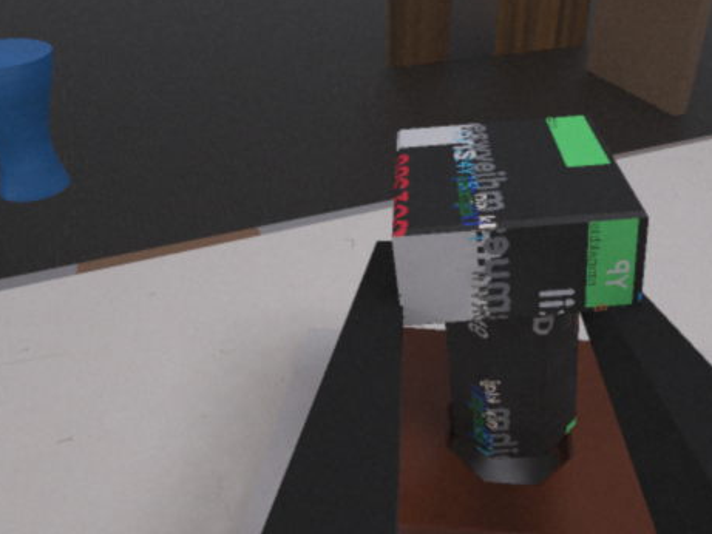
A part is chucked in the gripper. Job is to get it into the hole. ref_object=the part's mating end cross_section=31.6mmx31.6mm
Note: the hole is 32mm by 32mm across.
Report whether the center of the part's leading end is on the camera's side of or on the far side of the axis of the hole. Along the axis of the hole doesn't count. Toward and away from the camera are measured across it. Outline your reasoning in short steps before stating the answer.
Lower end at x=511, y=411, hole at x=508, y=429
Gap along the axis ≈ 4.8 mm
Pushed straight in, it lands at x=510, y=424
Its miss has a component of 5.4 px away from the camera
Scale that way ≈ 2.89 px/mm
Offset = 5.4 / 2.89 = 1.9 mm
Answer: far side

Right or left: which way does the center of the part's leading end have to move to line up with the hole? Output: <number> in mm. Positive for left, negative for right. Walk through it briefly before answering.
Lower end at x=511, y=411, hole at x=508, y=429
Gap along the axis ≈ 4.8 mm
Pushed straight in, it lands at x=510, y=424
Its miss has a component of 0.5 px right
Scale that way ≈ 3.72 px/mm
Offset = 0.5 / 3.72 = 0.1 mm
Answer: 0.1

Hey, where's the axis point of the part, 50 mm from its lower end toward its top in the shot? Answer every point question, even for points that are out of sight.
x=507, y=259

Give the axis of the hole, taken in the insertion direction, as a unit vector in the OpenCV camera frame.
[-0.04, 0.87, 0.48]

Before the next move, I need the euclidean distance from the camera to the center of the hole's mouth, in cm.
19.5 cm

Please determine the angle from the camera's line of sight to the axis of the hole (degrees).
42°

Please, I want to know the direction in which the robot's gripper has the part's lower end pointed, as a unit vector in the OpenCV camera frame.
[0.08, 0.88, 0.47]
